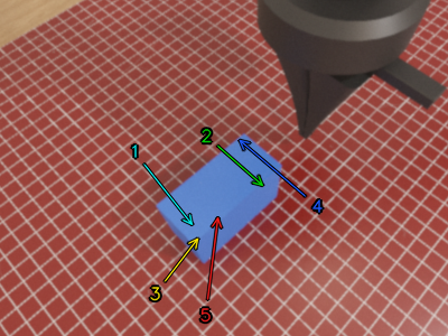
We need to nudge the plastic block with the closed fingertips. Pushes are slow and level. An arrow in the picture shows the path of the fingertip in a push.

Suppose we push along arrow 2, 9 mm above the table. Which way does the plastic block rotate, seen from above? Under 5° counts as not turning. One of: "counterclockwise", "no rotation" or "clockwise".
clockwise
